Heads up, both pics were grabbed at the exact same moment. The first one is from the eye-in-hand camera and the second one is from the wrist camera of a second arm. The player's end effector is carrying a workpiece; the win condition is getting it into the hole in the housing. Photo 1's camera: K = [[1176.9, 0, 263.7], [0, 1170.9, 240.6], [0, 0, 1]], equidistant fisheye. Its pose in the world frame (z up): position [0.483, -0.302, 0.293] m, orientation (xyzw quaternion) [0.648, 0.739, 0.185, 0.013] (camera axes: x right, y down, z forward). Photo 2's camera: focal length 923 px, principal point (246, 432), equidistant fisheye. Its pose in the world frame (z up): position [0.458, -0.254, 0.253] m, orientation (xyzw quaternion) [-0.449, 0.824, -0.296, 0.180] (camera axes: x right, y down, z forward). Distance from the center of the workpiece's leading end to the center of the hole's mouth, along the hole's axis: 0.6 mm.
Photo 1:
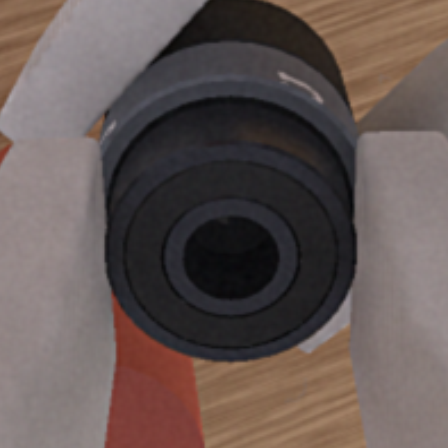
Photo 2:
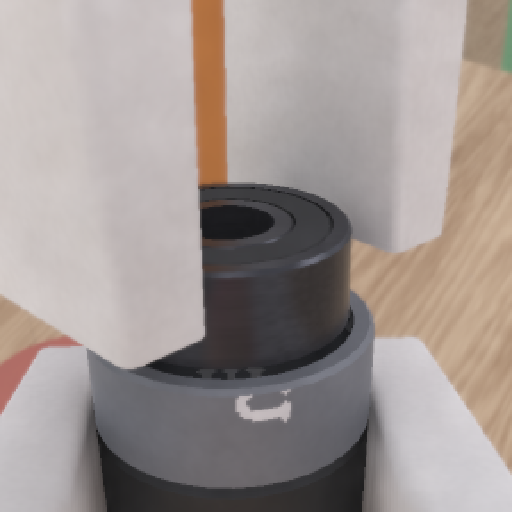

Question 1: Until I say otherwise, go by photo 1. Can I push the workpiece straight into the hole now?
Yes. It's lined up and straight, so push it straight in.
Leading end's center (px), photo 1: (230, 214)
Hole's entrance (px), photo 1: (230, 211)
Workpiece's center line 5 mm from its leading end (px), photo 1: (230, 243)
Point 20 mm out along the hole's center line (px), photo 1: (232, 344)
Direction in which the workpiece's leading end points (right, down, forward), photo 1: [-0.03, -0.47, 0.88]
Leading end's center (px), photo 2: (229, 308)
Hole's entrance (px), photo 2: (229, 315)
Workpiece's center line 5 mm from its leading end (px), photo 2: (227, 251)
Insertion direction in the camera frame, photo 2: [0.01, 0.82, 0.57]
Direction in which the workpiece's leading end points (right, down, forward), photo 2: [0.01, 0.82, 0.57]
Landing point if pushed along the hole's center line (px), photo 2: (229, 314)
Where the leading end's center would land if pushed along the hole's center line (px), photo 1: (230, 211)
